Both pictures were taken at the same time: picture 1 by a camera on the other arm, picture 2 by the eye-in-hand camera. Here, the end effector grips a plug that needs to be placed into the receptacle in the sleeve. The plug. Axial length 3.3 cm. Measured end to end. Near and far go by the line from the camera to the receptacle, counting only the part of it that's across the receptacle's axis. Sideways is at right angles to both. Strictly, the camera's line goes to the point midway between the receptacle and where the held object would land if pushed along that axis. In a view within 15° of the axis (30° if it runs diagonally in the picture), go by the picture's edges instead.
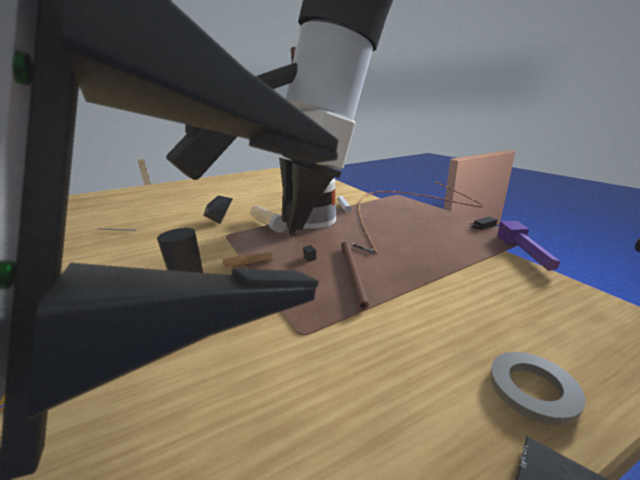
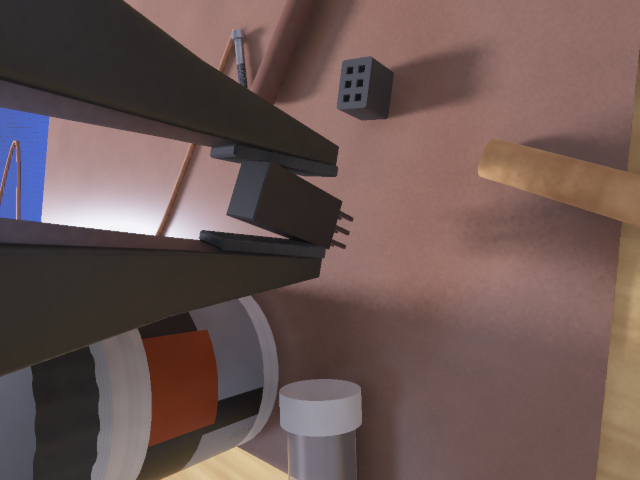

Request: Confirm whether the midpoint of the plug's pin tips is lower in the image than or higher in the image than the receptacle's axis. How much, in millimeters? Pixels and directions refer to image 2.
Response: 35.4 mm lower
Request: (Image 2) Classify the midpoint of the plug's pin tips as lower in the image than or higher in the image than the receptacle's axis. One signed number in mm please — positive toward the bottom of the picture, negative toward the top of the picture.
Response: +35.4
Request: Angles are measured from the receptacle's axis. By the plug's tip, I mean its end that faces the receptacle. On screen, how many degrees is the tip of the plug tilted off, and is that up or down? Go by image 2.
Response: 11°, down
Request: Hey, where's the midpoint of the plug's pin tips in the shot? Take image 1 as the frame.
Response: (292, 235)
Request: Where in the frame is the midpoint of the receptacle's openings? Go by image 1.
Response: (309, 248)
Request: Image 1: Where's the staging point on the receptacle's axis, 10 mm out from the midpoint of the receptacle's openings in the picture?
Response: (308, 239)
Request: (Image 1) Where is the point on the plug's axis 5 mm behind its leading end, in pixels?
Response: (292, 231)
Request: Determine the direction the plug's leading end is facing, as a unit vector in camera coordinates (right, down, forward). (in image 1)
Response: [-0.05, 0.82, 0.57]
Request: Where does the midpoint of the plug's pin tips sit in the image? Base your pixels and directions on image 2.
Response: (342, 232)
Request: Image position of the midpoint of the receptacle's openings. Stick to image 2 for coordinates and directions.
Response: (353, 83)
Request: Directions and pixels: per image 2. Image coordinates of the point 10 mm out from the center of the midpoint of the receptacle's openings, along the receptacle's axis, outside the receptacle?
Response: (330, 69)
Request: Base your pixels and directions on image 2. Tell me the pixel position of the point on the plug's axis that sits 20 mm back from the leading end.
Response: (291, 208)
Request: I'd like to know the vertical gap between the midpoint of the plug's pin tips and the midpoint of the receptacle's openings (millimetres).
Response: 1.0
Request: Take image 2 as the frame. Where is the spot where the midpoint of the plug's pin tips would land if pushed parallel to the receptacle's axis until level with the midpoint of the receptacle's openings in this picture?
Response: (344, 232)
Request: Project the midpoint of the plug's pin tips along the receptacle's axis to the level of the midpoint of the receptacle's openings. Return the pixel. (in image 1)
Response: (292, 235)
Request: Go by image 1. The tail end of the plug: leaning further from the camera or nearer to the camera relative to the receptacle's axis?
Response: Nearer
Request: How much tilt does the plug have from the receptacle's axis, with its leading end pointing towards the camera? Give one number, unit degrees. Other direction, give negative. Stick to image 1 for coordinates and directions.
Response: -11
